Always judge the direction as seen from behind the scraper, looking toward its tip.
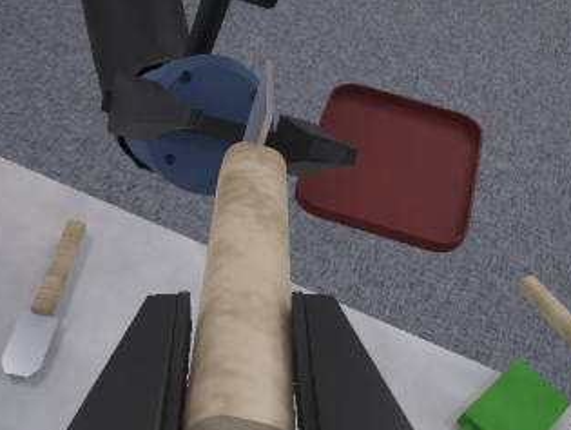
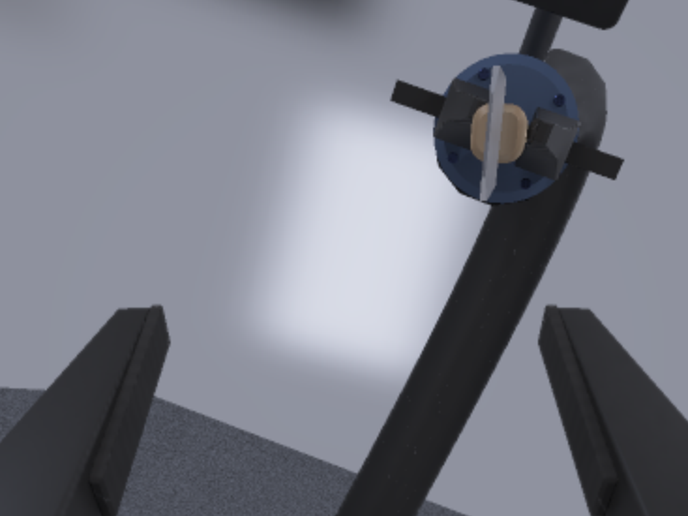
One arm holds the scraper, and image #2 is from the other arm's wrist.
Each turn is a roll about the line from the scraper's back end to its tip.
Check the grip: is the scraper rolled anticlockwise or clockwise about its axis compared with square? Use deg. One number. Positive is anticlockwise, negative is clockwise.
-16
